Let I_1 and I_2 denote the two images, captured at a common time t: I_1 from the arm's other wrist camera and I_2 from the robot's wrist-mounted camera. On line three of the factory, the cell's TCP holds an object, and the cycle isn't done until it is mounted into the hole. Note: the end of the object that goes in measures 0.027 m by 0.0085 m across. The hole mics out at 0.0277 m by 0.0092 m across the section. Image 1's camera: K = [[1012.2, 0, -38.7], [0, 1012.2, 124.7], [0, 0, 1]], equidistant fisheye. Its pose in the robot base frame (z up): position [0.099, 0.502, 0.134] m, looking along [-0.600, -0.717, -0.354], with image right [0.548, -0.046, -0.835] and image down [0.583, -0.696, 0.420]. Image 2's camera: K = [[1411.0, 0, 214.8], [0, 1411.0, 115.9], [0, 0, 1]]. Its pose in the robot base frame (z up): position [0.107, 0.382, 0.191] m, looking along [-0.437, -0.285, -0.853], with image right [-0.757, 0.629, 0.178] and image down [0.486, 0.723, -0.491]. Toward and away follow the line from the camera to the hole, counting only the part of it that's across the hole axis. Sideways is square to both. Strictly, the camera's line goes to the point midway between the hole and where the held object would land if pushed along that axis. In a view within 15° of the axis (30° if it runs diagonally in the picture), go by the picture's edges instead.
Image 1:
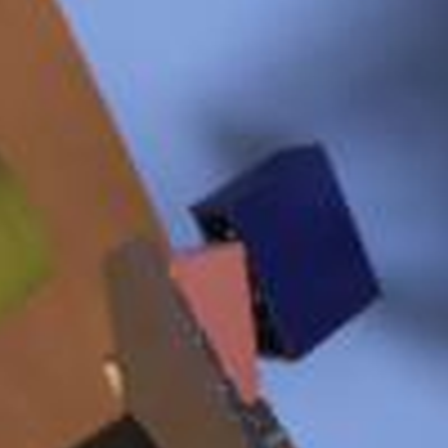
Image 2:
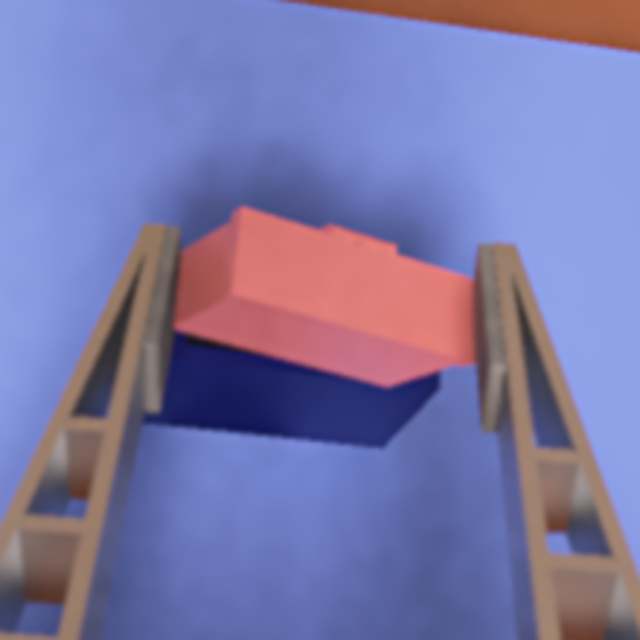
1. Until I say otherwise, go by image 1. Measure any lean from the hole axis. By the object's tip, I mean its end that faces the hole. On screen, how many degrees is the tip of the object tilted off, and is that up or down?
14°, down
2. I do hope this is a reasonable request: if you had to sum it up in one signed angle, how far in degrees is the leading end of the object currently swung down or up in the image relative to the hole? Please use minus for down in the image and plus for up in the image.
-14°
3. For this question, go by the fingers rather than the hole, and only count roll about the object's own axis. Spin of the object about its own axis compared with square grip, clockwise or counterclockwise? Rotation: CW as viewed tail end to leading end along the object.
Clockwise
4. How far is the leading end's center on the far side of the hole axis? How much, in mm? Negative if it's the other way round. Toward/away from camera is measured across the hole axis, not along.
-1.1
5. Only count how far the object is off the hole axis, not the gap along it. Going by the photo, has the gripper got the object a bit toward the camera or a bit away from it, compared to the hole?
A bit toward the camera, 1.1 mm.
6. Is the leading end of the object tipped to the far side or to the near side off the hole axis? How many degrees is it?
Far side, 12 deg
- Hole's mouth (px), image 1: [242, 284]
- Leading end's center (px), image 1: [237, 319]
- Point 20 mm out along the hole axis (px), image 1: [155, 343]
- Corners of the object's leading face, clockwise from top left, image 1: [210, 242], [243, 241], [262, 398], [230, 392]
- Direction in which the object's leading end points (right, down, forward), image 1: [0.89, -0.12, 0.44]
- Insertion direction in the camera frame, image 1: [0.84, -0.42, 0.35]
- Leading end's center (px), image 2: [285, 320]
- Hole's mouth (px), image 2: [307, 321]
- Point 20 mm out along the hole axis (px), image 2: [353, 248]
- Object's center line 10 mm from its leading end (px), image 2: [333, 299]
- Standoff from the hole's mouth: 5.4 mm
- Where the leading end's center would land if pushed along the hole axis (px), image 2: [274, 338]
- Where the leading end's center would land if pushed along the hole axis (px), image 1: [259, 304]
